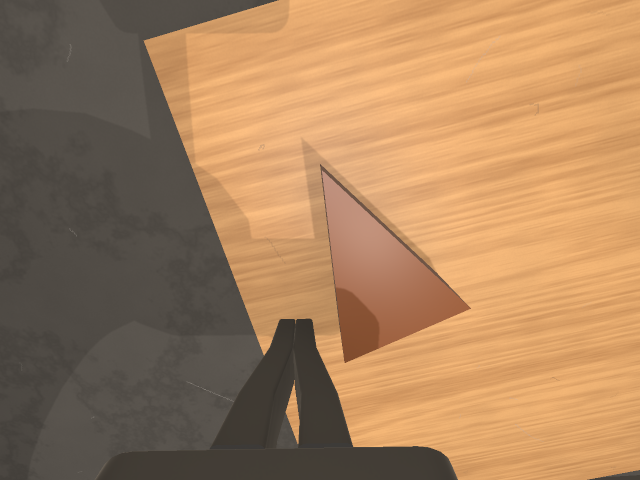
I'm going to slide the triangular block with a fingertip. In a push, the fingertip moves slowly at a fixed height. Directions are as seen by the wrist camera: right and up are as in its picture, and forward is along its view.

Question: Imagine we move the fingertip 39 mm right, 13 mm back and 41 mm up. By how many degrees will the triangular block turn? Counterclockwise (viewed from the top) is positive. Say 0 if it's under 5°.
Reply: 20

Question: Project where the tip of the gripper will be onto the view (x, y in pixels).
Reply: (373, 264)
